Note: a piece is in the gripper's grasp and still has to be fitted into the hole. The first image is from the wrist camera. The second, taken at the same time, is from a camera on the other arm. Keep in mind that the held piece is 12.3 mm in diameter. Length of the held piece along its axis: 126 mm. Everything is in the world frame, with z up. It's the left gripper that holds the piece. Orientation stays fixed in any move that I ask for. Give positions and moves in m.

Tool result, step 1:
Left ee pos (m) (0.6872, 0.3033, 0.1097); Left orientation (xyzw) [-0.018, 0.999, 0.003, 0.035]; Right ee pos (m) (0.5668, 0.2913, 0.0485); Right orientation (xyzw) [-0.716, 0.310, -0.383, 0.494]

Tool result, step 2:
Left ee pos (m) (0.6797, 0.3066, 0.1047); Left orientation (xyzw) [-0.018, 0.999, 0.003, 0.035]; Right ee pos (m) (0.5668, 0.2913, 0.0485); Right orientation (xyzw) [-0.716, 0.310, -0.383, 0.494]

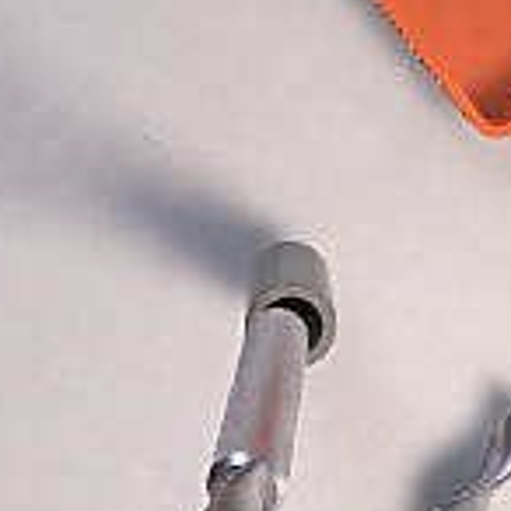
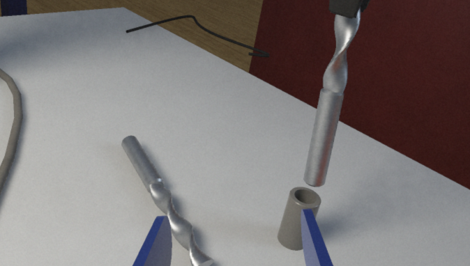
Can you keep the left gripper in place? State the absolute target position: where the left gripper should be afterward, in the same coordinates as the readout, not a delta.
(0.6797, 0.3066, 0.1047)
